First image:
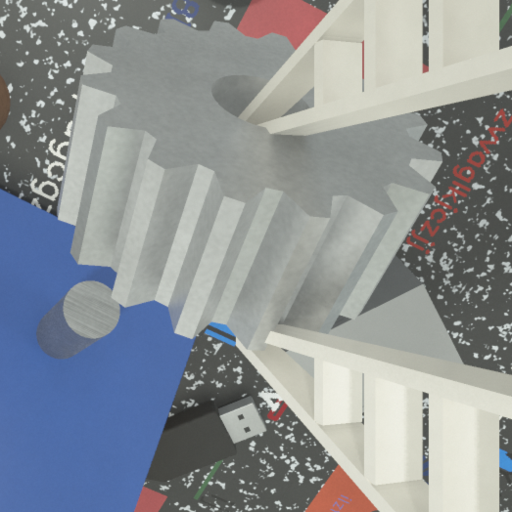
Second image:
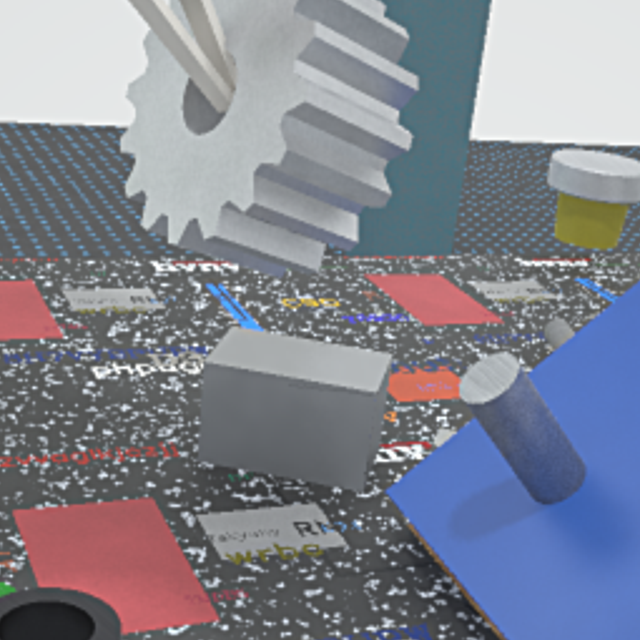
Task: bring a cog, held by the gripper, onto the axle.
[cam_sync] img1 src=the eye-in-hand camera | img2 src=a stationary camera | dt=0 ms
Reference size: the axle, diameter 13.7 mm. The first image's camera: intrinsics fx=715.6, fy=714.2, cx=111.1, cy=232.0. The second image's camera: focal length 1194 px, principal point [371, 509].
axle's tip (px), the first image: [91, 309]
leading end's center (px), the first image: [215, 226]
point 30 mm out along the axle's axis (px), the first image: [131, 277]
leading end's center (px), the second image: [311, 137]
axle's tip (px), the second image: [488, 377]
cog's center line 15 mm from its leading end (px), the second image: [245, 108]
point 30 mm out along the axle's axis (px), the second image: [416, 271]
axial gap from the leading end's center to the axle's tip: 6.22 cm
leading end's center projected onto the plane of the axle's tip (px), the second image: [475, 376]
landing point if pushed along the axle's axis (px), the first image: [106, 308]
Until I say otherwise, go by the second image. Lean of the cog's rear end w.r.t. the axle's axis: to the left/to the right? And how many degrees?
left, 24.3°
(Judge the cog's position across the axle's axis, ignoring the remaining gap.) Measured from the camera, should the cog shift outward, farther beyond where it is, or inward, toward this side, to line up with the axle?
Inward
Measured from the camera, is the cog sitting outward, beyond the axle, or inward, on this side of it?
Outward
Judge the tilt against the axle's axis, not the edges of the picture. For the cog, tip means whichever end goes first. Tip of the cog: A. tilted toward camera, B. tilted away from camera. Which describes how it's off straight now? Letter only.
B
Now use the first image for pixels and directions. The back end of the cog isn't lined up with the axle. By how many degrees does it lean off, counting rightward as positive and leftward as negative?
-3.2°
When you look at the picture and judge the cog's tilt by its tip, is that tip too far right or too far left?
The tip is too far right.
